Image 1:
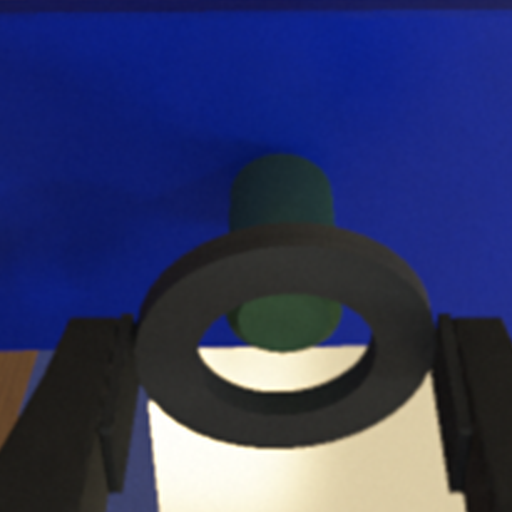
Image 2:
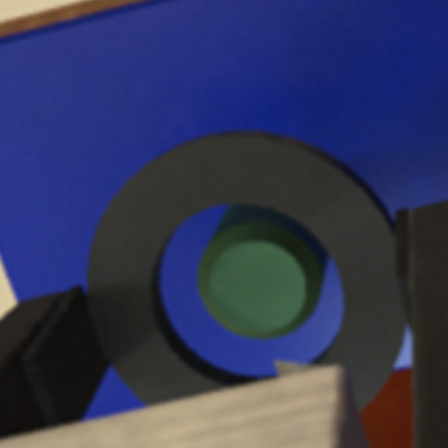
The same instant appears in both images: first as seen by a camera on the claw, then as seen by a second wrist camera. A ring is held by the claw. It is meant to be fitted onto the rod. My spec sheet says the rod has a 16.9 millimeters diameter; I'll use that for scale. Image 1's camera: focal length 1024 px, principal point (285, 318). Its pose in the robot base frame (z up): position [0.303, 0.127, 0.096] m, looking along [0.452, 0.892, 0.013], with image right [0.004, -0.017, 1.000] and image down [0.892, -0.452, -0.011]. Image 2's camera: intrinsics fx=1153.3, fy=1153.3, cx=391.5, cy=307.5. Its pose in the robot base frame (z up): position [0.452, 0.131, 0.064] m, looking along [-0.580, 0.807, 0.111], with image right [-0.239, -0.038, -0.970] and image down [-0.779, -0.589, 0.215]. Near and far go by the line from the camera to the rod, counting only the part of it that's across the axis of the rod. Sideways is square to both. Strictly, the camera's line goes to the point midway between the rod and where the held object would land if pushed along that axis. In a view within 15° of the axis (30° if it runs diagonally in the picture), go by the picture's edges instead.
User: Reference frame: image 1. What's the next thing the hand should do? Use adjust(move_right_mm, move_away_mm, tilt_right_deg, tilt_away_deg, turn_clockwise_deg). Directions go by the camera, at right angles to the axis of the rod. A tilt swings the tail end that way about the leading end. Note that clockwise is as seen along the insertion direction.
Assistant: adjust(0.0, -0.7, -3, -4, 0)
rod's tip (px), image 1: (284, 320)
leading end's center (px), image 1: (284, 333)
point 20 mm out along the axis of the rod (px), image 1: (286, 424)
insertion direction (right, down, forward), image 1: [-0.02, -0.66, 0.75]
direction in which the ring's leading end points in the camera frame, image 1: [-0.07, -0.71, 0.70]
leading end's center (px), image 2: (253, 287)
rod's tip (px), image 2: (257, 287)
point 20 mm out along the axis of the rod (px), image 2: (235, 348)
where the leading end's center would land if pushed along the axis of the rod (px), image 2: (255, 282)
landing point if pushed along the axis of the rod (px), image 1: (284, 324)
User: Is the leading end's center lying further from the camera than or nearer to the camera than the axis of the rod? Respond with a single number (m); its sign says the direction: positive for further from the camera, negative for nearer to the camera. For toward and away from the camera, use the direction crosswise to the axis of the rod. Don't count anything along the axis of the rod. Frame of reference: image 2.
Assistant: -0.0006
